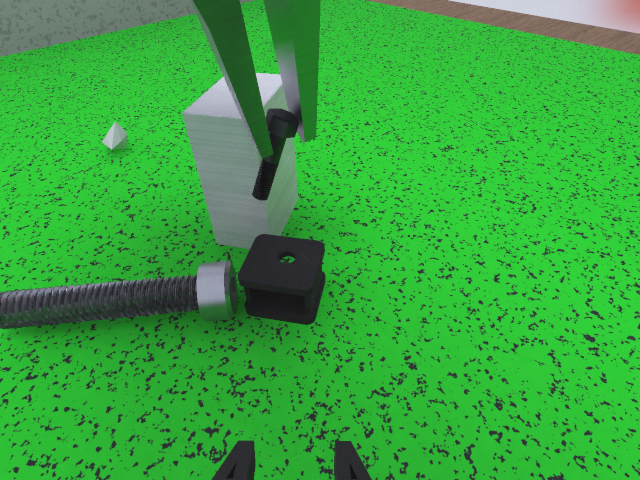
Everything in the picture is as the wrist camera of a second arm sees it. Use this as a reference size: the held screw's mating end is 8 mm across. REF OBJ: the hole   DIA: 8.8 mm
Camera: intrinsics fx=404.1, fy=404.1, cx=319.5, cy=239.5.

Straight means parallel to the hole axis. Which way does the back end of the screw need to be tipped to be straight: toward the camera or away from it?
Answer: The back end needs to be tipped toward the camera.
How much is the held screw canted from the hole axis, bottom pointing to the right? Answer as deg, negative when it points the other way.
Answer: -21
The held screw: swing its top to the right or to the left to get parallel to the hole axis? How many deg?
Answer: Left, 21°
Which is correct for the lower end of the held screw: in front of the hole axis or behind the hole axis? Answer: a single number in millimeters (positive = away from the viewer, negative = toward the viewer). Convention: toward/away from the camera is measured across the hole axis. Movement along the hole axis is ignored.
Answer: 5.9
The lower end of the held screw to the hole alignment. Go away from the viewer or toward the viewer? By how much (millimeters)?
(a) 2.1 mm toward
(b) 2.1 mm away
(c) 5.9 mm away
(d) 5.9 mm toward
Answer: d
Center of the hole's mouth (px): (287, 255)
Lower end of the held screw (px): (259, 196)
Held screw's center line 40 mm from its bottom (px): (283, 117)
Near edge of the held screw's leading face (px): (260, 200)
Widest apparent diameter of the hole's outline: 17 px
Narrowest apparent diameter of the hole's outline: 11 px
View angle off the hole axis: 46°
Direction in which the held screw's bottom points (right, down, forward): [-0.33, 0.77, 0.55]
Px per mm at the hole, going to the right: 1.9
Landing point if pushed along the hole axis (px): (268, 250)
